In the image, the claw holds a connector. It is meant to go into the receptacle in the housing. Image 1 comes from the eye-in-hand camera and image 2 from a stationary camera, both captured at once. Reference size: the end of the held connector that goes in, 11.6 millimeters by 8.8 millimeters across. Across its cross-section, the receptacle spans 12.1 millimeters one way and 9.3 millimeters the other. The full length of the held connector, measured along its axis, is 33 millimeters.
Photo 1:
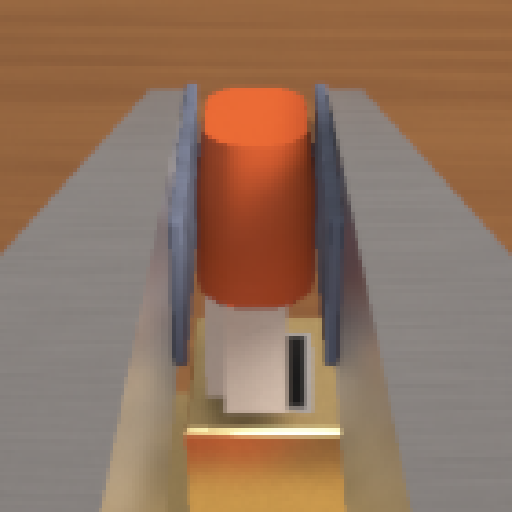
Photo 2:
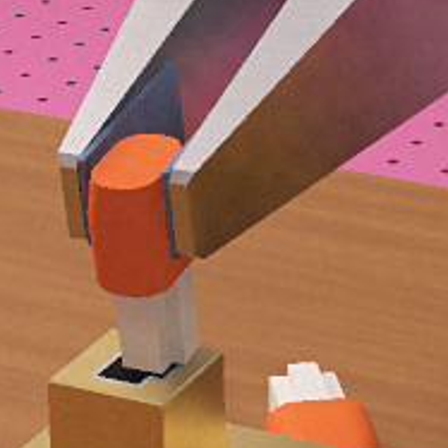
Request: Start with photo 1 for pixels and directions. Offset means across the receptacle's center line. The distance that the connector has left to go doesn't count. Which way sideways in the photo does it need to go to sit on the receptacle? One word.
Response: right
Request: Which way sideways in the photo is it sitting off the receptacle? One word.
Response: left
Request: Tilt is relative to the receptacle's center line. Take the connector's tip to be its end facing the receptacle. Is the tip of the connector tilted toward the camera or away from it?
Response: toward
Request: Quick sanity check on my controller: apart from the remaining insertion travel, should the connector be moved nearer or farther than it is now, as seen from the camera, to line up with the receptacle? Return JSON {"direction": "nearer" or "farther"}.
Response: {"direction": "farther"}
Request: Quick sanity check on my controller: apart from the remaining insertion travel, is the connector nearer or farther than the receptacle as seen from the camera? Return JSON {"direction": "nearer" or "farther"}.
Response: {"direction": "nearer"}
